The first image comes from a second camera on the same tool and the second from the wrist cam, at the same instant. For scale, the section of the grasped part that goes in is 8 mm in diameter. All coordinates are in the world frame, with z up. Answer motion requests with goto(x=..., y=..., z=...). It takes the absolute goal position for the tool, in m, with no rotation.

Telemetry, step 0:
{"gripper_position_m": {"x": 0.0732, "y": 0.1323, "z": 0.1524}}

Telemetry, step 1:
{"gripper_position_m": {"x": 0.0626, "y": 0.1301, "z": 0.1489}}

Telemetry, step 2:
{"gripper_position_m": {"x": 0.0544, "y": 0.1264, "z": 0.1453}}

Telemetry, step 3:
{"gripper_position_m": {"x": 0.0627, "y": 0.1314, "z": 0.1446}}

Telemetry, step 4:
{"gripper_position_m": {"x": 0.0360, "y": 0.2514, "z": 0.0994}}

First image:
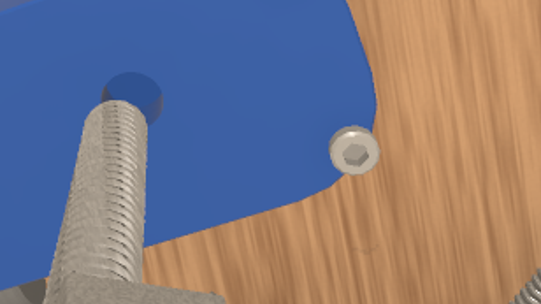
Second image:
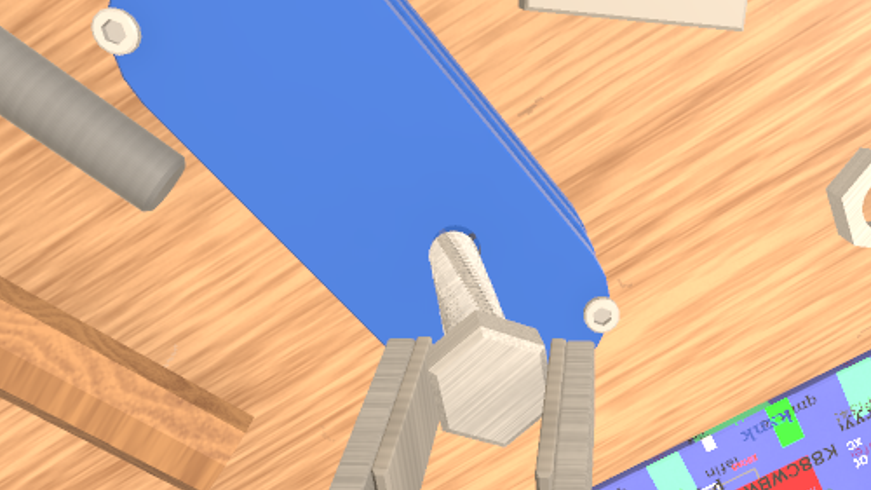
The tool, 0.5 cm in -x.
goto(x=0.0310, y=0.2514, z=0.0994)
